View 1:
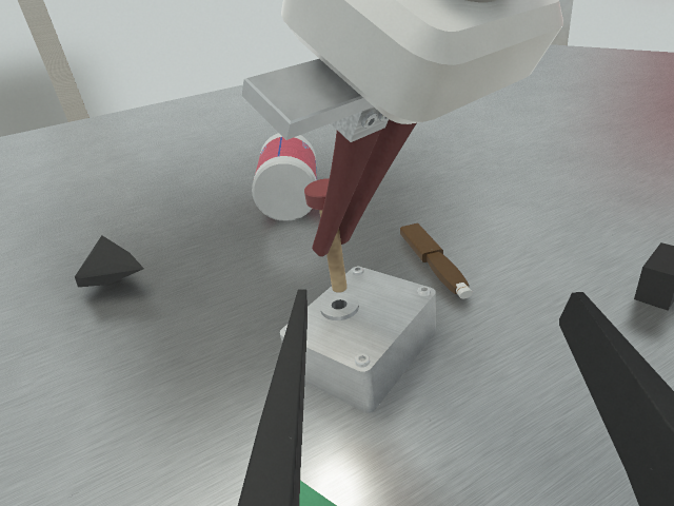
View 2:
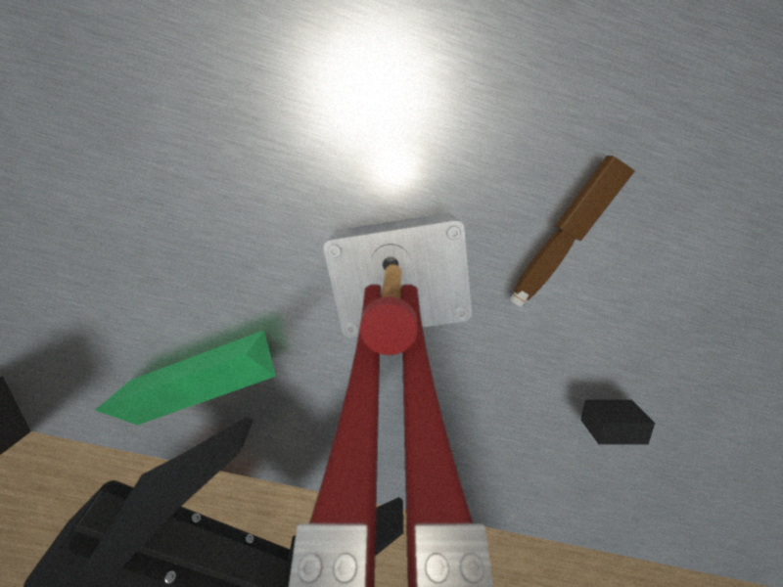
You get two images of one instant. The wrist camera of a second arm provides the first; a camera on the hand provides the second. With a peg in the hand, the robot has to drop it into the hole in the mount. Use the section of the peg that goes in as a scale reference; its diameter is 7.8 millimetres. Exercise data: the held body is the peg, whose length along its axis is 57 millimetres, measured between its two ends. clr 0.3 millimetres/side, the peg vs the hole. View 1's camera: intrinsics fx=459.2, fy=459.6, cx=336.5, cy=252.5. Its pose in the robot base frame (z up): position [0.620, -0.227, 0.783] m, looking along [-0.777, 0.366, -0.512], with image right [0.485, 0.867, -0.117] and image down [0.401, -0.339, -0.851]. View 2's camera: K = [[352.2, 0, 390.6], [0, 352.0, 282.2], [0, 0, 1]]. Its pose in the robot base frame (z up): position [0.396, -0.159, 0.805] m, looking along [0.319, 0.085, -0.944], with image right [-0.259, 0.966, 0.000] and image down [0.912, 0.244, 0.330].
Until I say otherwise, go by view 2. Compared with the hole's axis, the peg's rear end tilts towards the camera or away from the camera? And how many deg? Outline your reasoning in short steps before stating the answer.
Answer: If it were straight, the peg would be seen about 18° from end-on
It's seen about 19° from end-on
Its rear end leans 19 - 18 = 1° away from the camera, so its tip points towards the camera
So: away, 1°
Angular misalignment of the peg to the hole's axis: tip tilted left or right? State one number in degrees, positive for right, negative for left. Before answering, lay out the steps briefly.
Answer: Tip at (393, 272)
50 mm back along its center line: (389, 320)
If it were straight, that would be at (394, 317)
The difference has a component of 4.9 px left
At about 2.96 px/mm, that's 4.9 / 2.96 = 1.7 mm
Its rear end leans asin(1.7 / 50) = 2° that way, so its tip points right
So: 2
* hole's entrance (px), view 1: (339, 304)
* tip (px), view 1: (339, 287)
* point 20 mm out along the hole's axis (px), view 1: (334, 272)
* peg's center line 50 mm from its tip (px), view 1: (326, 201)
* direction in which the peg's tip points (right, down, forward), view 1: [0.12, 0.83, 0.55]
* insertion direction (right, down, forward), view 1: [0.12, 0.85, 0.51]
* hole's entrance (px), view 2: (390, 264)
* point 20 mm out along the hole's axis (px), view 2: (390, 277)
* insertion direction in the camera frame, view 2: [0.00, -0.33, 0.94]
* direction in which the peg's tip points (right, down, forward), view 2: [0.03, -0.35, 0.93]
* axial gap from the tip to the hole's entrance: 10.4 mm
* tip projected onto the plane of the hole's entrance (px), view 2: (393, 266)
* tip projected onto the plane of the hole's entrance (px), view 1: (341, 303)
